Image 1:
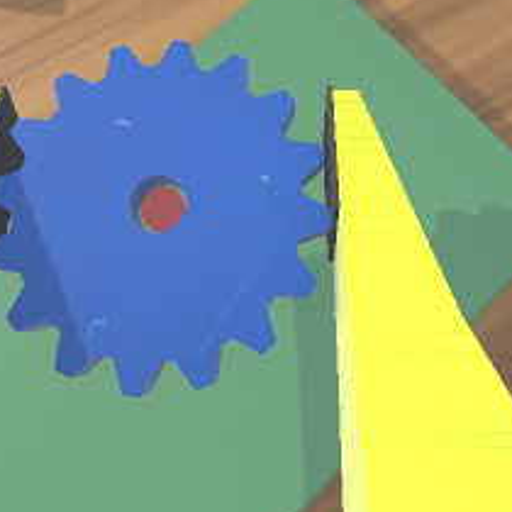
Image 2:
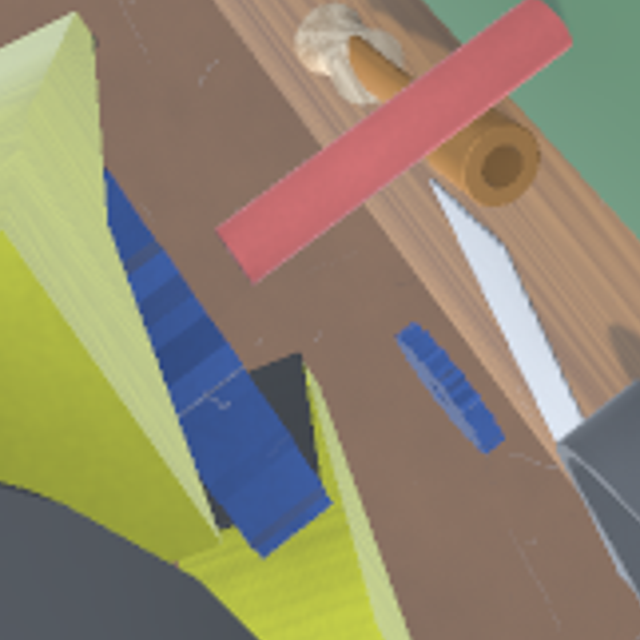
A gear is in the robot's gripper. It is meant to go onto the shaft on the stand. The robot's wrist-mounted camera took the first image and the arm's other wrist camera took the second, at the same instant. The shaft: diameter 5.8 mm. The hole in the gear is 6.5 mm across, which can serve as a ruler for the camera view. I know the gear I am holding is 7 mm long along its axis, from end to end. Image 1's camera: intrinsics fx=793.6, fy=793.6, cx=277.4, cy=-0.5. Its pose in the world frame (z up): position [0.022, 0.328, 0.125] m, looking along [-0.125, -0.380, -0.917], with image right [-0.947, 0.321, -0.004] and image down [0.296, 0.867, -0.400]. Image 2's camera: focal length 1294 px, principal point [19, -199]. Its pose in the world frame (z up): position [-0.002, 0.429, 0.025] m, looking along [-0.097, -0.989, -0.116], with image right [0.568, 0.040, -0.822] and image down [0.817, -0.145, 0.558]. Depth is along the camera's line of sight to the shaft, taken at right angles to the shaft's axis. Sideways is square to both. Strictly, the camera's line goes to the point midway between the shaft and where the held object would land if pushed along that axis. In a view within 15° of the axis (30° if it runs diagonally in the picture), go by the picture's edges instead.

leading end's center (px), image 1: [166, 212]
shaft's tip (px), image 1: [163, 209]
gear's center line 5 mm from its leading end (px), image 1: [160, 206]
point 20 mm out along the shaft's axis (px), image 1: [137, 179]
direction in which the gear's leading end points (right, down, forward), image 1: [0.00, 0.39, 0.92]
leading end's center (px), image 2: [184, 289]
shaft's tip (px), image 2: [233, 257]
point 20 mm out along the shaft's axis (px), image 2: [53, 391]
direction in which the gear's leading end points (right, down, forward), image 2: [0.82, -0.56, 0.13]
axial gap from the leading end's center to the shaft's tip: 5.3 mm
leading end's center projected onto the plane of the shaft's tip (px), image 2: [232, 253]
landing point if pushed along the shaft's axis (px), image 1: [171, 218]
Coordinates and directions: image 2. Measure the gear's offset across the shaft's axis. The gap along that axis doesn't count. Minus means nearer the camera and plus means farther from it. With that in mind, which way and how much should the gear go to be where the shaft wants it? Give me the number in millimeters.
+1.7 mm
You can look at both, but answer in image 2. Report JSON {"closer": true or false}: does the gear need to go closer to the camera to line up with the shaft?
{"closer": false}
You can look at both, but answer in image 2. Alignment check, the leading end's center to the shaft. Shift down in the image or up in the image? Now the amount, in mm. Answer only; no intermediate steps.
down, 0.3 mm
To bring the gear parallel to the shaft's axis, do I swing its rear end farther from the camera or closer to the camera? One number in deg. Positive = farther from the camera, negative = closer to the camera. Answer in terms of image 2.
1
